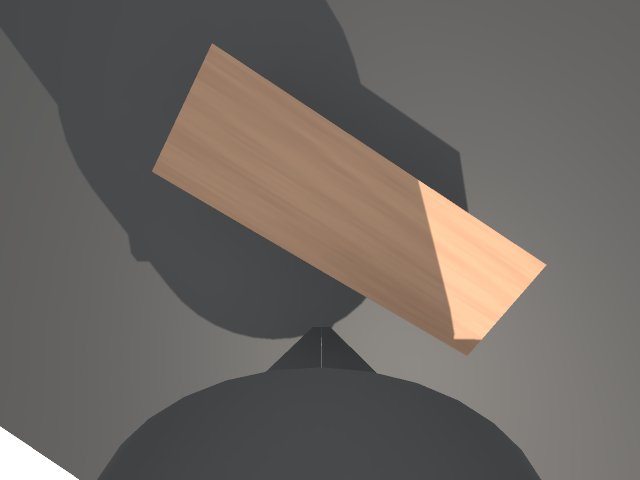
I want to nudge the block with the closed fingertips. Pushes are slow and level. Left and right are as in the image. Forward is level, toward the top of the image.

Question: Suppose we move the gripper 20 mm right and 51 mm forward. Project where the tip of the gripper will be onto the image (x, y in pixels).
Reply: (380, 205)

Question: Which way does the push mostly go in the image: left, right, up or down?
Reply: up

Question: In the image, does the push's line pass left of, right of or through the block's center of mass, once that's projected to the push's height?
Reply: Right of it

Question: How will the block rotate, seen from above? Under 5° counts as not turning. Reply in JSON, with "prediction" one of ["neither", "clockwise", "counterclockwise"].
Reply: {"prediction": "counterclockwise"}
